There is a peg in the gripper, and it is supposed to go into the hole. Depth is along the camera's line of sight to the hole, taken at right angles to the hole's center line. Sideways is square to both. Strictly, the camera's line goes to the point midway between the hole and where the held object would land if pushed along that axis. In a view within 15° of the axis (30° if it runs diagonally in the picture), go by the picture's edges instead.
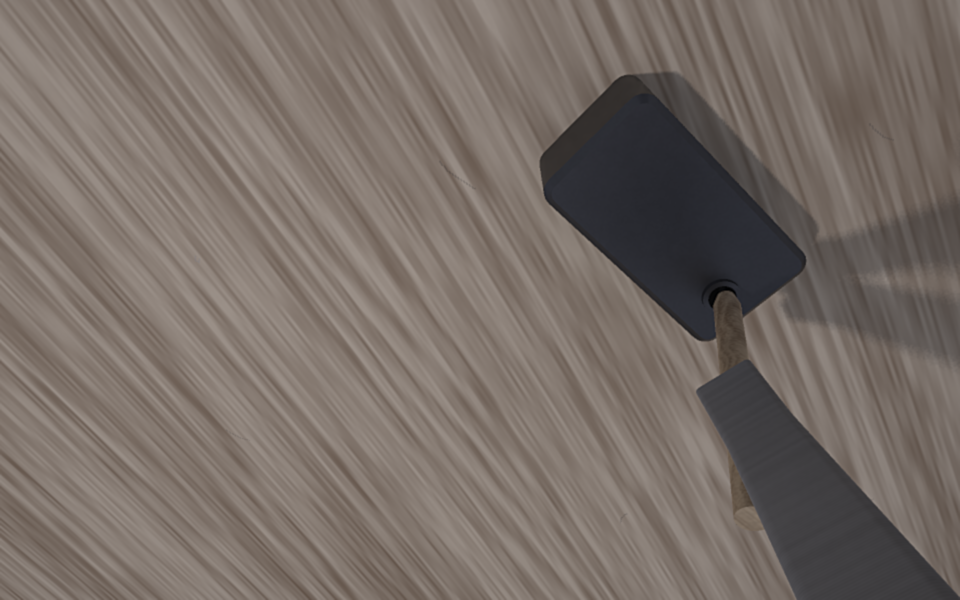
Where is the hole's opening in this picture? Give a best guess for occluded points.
(722, 298)
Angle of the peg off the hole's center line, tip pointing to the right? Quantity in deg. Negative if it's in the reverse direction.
13
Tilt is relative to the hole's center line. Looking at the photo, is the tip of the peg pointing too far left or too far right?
It's pointing too far right.
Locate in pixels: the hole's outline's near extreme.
(716, 288)
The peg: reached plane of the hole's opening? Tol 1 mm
Yes
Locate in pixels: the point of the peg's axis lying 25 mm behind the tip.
(733, 361)
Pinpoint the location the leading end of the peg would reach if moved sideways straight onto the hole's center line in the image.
(723, 299)
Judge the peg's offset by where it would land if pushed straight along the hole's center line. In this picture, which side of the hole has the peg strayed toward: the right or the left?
It has strayed toward the right.
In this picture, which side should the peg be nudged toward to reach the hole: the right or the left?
It should be nudged toward the left.
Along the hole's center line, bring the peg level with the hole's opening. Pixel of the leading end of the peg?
(725, 297)
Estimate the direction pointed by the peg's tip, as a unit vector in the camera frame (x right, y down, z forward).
[0.21, -0.56, 0.80]
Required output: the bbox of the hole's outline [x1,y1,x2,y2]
[708, 286, 736, 310]
